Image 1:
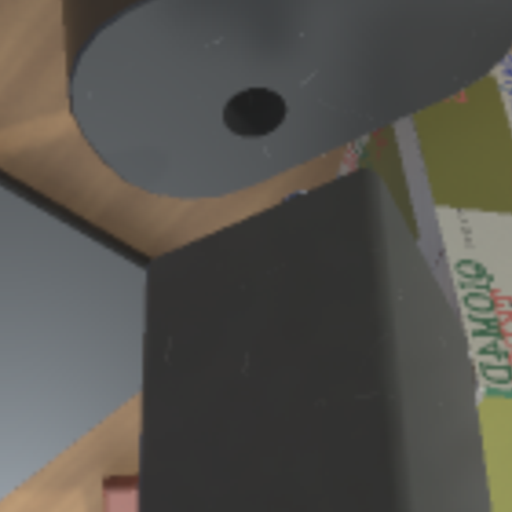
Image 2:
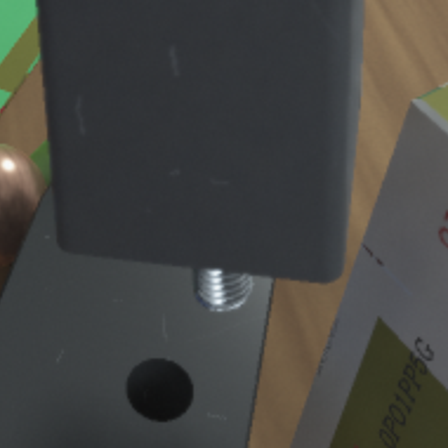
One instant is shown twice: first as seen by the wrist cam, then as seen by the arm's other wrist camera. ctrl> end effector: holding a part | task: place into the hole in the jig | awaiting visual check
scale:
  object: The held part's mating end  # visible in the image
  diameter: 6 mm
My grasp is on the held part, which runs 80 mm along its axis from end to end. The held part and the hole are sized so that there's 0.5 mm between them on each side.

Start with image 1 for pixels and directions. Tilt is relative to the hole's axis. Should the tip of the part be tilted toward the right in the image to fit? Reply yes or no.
no
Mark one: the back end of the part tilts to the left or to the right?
left
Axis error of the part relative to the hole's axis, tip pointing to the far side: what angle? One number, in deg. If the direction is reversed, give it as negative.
+11
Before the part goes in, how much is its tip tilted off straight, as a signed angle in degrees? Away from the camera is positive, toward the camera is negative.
+11°
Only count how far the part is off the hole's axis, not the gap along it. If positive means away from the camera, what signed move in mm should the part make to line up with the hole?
-2.6 mm
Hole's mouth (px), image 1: (254, 113)
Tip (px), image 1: (304, 212)
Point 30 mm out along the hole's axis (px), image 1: (288, 316)
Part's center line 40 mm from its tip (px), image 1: (318, 469)
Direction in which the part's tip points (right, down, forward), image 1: [0.02, -0.69, 0.73]
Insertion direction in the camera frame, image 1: [-0.09, -0.80, 0.59]
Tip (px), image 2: (222, 288)
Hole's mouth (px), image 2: (160, 389)
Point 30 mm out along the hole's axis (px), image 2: (214, 178)
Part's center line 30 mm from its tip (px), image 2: (217, 45)
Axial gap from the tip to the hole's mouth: 13.7 mm
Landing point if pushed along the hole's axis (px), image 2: (197, 377)
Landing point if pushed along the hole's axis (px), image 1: (288, 124)
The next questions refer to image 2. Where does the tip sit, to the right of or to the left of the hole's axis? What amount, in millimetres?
Right, 3.4 mm
